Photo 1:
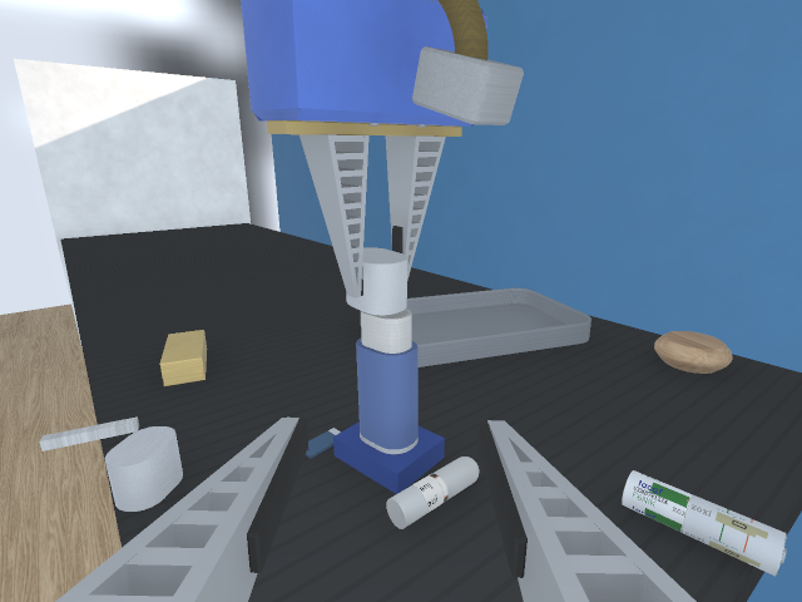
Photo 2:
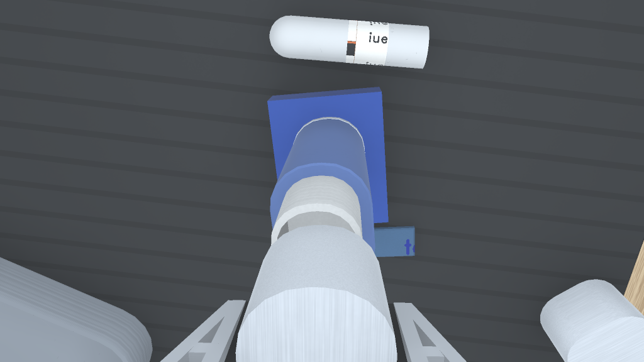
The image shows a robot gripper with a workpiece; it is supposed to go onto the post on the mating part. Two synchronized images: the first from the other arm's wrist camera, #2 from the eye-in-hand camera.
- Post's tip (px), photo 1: (385,311)
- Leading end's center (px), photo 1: (376,303)
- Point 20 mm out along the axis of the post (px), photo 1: (385,280)
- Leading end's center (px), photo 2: (320,300)
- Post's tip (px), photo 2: (319,265)
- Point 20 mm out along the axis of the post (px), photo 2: (314,311)
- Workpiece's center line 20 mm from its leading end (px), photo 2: (318,348)
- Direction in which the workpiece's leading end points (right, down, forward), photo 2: [0.01, -0.26, 0.97]
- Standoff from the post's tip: 3.1 mm
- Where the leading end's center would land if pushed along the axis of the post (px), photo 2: (321,293)
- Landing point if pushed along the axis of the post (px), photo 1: (376,308)
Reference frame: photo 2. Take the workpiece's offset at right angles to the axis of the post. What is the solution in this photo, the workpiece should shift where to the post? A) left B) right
A
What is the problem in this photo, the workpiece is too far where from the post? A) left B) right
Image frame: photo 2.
B
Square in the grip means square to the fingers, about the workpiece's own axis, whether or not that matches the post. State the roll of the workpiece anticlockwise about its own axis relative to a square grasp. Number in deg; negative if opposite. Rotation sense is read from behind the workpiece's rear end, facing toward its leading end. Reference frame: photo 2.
0
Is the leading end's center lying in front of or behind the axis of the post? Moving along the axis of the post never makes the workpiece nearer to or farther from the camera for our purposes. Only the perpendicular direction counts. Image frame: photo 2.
Behind
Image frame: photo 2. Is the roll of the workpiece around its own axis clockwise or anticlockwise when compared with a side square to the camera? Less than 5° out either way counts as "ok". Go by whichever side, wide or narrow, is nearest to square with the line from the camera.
ok
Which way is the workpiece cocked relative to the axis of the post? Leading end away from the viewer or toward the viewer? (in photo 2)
Away
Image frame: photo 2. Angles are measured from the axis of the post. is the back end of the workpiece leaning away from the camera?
no
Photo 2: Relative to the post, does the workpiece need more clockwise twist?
No.
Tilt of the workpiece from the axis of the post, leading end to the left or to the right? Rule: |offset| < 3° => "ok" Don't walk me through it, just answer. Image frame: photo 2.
ok
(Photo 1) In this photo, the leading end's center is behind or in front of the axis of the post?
Behind
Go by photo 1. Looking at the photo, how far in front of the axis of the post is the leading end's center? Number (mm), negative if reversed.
-5.8
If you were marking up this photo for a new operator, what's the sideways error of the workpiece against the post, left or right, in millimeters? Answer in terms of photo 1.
Left, 5.7 mm
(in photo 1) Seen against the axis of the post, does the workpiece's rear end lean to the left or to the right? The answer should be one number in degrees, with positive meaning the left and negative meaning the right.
-1
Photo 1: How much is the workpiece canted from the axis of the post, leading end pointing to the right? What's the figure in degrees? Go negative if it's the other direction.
-1
